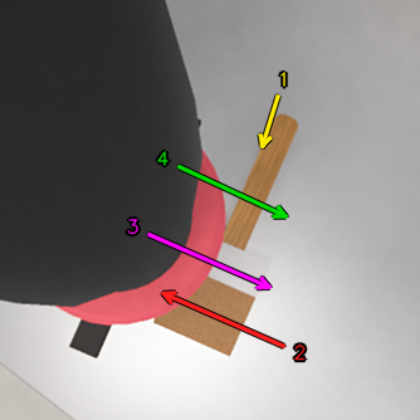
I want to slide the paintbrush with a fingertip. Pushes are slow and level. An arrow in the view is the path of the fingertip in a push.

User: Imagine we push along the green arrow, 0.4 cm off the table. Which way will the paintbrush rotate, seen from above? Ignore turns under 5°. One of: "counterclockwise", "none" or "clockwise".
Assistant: clockwise

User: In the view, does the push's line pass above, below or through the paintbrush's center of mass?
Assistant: Above it

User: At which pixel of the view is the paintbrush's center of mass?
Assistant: (228, 254)

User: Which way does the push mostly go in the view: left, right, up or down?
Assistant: right

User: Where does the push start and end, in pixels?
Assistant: From (179, 166) to (285, 216)
